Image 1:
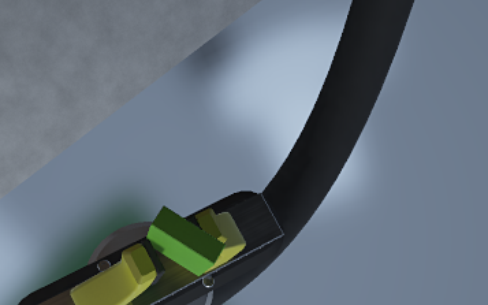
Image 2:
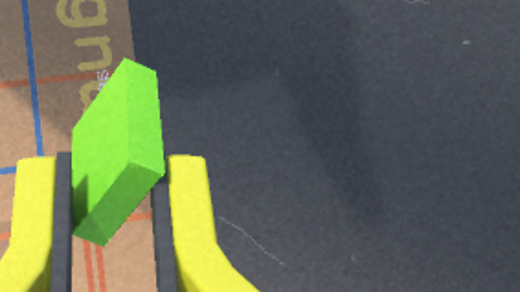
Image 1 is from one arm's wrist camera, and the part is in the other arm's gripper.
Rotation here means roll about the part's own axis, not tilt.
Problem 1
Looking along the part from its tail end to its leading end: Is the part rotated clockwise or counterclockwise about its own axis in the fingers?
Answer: Clockwise

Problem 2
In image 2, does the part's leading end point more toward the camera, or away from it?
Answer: Away
